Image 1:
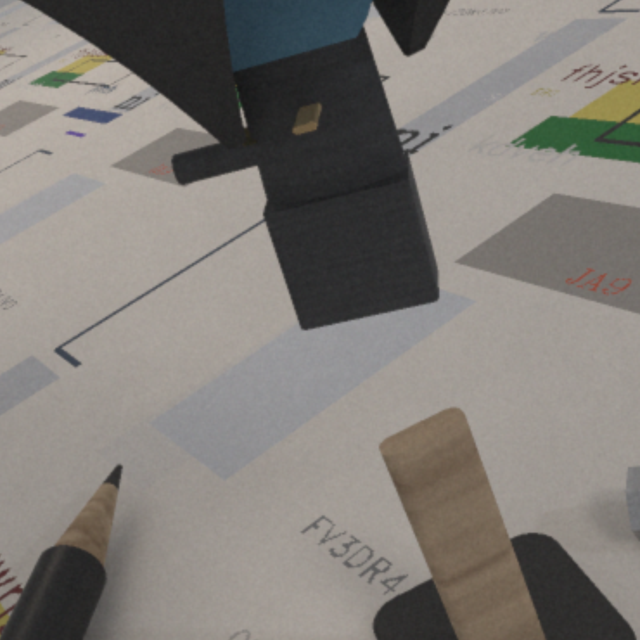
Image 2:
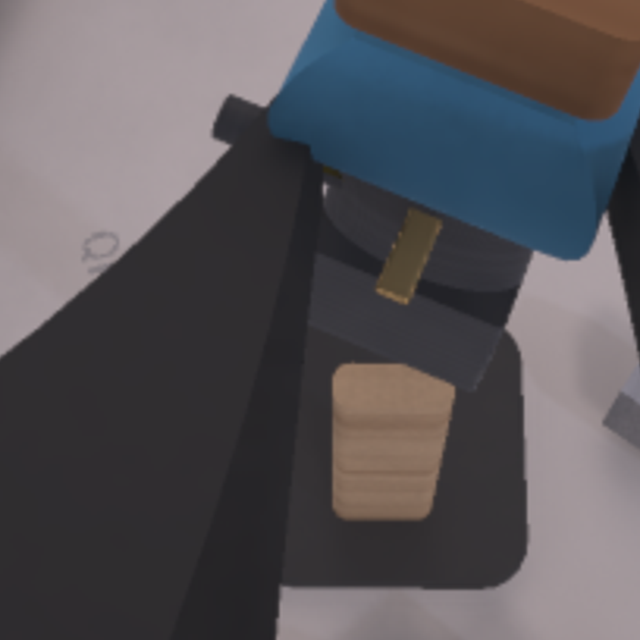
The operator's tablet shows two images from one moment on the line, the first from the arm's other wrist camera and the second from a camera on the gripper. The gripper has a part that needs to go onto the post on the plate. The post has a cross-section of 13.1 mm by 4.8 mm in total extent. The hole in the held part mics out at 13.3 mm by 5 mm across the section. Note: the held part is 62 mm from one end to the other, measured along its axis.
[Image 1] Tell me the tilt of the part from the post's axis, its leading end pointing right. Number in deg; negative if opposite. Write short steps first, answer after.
Leading end at [370, 299]
30 mm back along its center line: [306, 81]
If it were straight, that would be at [289, 88]
The difference has a component of 18.9 px right
At about 8.46 px/mm, that's 18.9 / 8.46 = 2.2 mm
Its top leans asin(2.2 / 30) = 4° that way, so its leading end points left
So: -4

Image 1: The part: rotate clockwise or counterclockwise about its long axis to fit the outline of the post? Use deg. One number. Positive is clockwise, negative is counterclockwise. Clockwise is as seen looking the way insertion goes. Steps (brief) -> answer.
Across its leading end, its midline runs from [304, 314] to [439, 284]
Matched to the post, that would run from [306, 325] to [434, 274]
So it's rolled about 21° clockwise
So: -21

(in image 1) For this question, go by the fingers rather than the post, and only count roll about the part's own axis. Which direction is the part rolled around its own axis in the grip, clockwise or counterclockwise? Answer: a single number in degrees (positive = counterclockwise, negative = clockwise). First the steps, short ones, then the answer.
Across its leading end, its midline runs from [304, 314] to [439, 284]
Square in the fingers, that would run from [306, 325] to [434, 274]
So it's rolled about 21° clockwise
So: -21

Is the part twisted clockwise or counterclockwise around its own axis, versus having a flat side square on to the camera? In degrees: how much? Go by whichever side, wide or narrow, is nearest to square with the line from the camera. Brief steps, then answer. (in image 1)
Across its leading end, its midline runs from [304, 314] to [439, 284]
Square to the camera, that would run from [304, 319] to [438, 279]
So it's rolled about 9° clockwise
So: Clockwise, 9 degrees

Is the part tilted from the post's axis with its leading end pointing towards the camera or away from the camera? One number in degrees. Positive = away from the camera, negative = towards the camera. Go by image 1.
-1

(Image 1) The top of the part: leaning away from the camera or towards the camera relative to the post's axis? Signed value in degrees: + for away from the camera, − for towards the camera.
1
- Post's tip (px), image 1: [421, 431]
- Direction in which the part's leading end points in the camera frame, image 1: [0.29, 0.84, 0.45]
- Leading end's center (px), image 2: [401, 309]
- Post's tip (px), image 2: [393, 385]
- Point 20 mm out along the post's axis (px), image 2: [400, 318]
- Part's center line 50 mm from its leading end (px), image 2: [485, 33]
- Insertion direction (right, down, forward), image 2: [-0.05, 0.53, 0.85]
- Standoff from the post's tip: 22.4 mm
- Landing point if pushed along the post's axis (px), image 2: [393, 385]
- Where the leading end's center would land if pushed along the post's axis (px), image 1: [421, 431]
